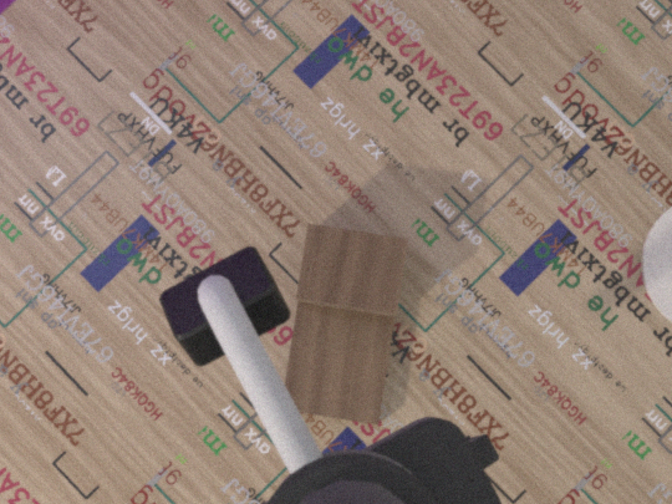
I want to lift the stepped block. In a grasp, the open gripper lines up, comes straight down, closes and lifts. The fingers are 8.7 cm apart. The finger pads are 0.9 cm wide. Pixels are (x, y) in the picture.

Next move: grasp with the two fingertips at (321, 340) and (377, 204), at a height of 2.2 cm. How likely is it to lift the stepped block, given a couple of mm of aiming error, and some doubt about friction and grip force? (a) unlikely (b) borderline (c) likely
c
